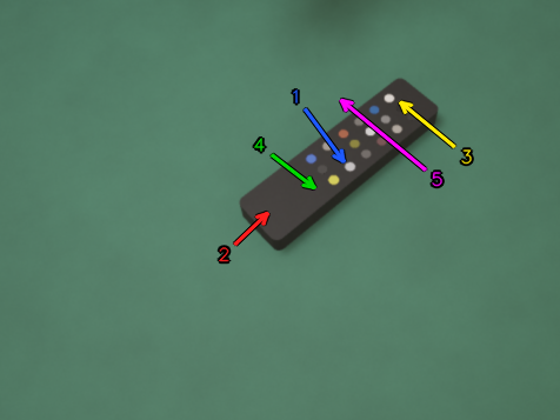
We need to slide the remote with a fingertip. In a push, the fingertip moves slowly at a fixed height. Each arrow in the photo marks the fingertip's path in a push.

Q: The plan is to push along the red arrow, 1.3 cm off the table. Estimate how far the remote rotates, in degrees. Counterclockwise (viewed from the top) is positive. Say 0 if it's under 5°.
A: 0
